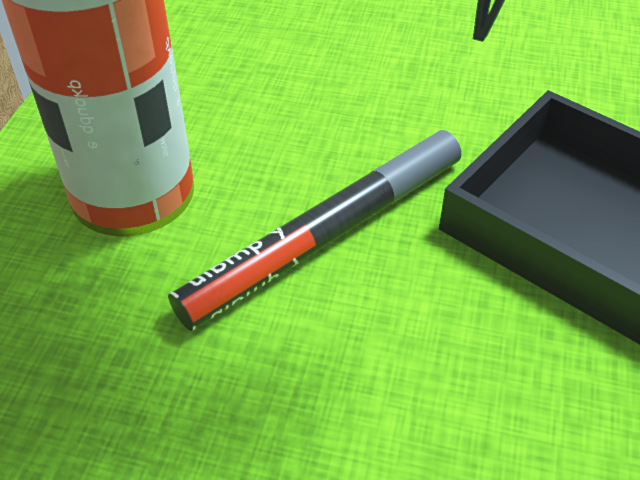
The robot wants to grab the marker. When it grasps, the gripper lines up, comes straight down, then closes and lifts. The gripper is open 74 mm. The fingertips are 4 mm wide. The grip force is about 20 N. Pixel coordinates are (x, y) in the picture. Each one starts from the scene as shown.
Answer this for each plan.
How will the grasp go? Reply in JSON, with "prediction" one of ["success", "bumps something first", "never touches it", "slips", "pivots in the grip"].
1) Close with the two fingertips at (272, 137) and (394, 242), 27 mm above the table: {"prediction": "never touches it"}
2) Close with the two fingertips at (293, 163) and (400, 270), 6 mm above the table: {"prediction": "success"}
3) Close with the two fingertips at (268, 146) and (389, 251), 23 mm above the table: {"prediction": "never touches it"}
